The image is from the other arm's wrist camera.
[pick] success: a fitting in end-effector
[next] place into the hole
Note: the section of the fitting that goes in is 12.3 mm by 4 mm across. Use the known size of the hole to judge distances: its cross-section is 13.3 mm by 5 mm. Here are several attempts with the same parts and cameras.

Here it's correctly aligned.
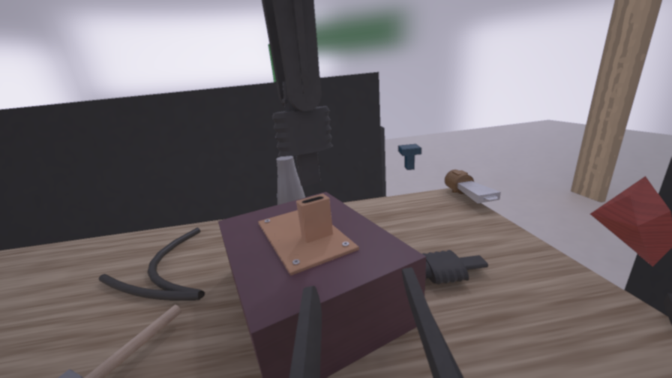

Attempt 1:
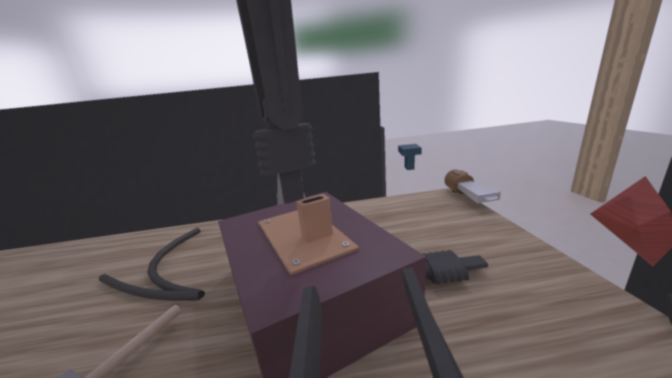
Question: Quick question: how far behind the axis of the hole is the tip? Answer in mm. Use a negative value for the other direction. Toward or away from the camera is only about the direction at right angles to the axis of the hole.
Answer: -3.8

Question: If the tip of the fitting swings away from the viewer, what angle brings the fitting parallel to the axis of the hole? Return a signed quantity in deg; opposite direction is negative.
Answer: 0

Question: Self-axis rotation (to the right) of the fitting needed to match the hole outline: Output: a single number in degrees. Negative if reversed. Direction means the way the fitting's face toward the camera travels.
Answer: -3

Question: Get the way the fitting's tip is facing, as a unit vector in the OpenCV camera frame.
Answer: [0.09, 0.93, 0.36]

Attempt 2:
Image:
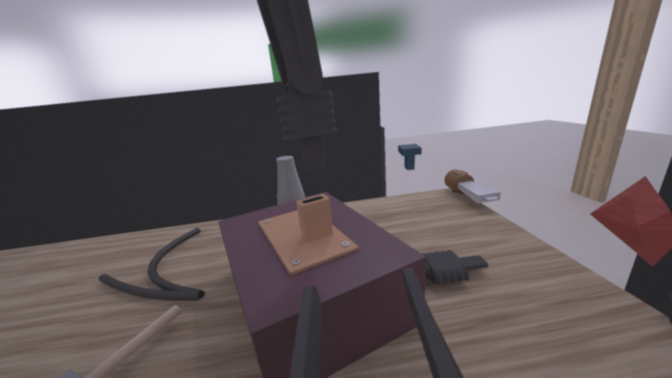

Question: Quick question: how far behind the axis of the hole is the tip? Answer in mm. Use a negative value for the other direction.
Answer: +1.6

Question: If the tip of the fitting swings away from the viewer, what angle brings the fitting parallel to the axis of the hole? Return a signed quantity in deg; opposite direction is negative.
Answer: +3

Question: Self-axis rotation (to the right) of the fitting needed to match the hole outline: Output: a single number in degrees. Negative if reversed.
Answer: -1

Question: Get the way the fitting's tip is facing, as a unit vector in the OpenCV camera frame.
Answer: [0.12, 0.94, 0.32]
